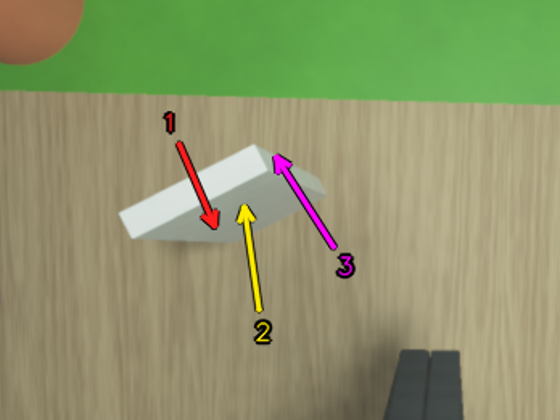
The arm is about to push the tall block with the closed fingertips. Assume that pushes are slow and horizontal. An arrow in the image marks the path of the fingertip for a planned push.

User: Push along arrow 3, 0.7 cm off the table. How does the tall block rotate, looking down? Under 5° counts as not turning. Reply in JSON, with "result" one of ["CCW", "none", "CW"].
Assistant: {"result": "CCW"}
